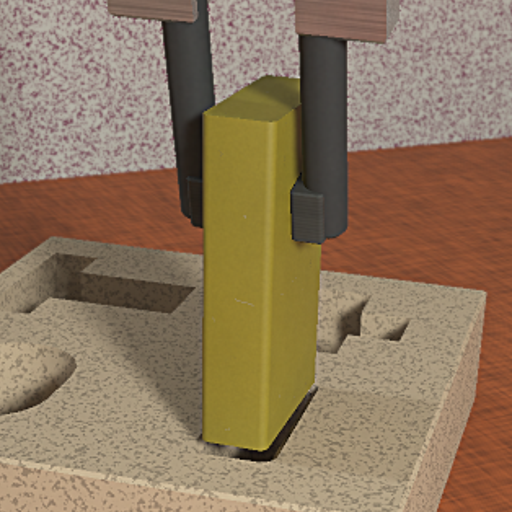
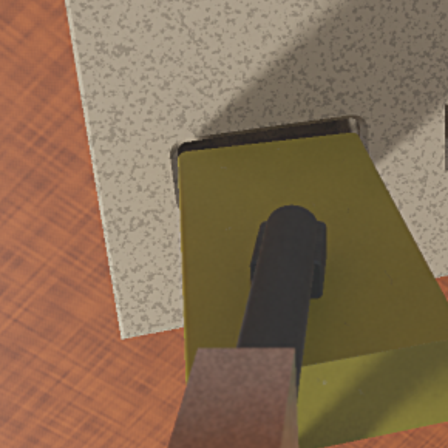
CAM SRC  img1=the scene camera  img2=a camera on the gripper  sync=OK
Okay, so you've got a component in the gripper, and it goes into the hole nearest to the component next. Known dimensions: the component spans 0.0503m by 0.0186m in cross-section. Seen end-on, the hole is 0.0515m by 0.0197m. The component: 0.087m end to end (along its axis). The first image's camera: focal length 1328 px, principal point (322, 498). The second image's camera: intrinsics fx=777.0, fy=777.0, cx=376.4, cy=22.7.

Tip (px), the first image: (261, 408)
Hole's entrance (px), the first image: (258, 415)
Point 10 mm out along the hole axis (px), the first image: (259, 383)
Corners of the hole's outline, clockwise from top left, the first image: (250, 376), (313, 385), (267, 460), (197, 449)
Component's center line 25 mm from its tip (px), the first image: (263, 326)
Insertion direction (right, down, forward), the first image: [-0.05, 0.87, 0.49]
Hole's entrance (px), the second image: (273, 164)
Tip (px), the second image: (272, 171)
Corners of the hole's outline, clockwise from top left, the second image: (176, 146), (360, 119), (363, 180), (184, 209)
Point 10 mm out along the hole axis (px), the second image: (278, 181)
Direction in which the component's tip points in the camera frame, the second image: [-0.25, -0.30, 0.92]
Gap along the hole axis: 3 mm
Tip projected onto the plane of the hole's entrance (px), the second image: (271, 167)
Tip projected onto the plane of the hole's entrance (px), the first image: (260, 417)

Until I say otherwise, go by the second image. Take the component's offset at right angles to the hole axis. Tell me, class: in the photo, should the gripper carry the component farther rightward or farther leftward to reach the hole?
It should carry it farther rightward.

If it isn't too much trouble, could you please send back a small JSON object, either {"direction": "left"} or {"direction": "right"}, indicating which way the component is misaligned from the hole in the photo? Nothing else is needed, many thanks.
{"direction": "left"}

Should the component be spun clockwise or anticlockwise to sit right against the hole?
anticlockwise
